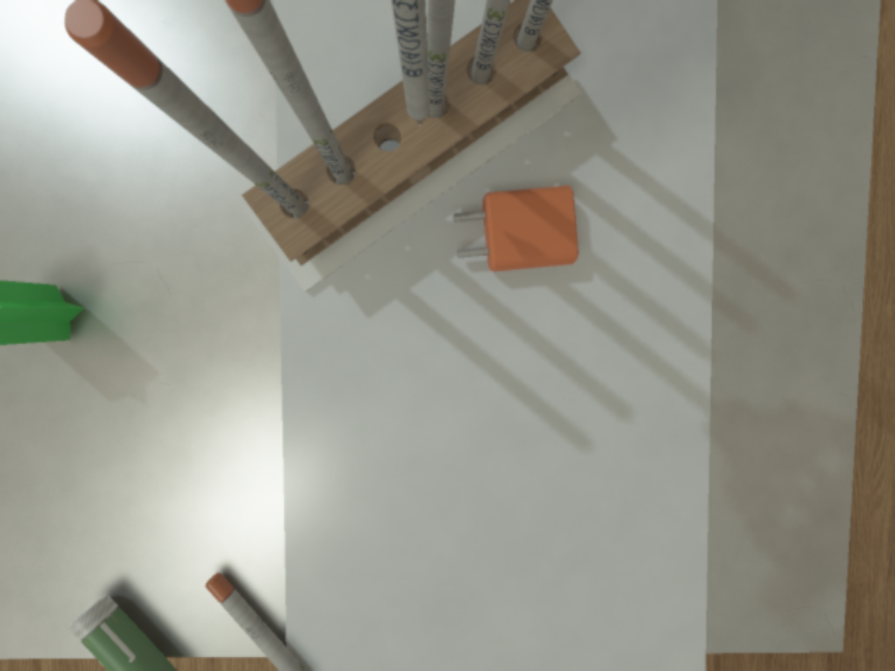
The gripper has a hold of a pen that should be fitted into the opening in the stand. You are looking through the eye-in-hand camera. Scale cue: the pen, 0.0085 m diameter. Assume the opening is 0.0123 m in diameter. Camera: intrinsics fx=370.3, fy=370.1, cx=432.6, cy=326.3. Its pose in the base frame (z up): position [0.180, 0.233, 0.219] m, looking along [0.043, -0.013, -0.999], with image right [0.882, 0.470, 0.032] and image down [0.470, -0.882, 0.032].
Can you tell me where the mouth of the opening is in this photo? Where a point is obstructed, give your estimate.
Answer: (388, 136)
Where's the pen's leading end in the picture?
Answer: (420, 124)
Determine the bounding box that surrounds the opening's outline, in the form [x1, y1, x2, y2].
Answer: [374, 123, 401, 150]
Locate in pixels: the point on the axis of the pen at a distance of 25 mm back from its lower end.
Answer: (416, 82)
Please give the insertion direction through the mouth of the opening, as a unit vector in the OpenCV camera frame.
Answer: [-0.03, -0.03, 1.00]
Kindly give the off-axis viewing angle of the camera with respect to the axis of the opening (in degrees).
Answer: 26
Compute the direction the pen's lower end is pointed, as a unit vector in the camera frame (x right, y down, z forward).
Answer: [0.02, 0.01, 1.00]
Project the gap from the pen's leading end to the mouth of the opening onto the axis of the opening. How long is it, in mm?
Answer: 23.1 mm
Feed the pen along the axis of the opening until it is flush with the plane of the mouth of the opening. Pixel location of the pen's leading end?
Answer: (420, 150)
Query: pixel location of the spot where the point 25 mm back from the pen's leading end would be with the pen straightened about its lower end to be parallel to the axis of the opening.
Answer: (420, 86)
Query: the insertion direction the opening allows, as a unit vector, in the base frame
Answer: [0.00, 0.00, -1.00]
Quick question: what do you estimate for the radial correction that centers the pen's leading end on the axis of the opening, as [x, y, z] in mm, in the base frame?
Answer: [-15.9, -1.6, 0.0]
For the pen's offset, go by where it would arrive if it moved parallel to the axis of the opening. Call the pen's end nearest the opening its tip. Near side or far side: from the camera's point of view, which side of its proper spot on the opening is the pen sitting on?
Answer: Near side
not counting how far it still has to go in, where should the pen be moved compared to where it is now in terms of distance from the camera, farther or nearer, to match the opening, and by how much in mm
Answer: farther, 7.5 mm
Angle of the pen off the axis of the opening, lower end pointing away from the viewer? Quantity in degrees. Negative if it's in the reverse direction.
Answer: -3
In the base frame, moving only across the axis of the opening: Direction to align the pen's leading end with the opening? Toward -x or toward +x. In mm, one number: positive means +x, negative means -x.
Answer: -15.9
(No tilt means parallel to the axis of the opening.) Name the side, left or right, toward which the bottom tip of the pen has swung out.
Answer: right
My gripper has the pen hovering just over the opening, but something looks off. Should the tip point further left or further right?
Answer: Further left.
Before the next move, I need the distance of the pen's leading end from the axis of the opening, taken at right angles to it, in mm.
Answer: 15.9
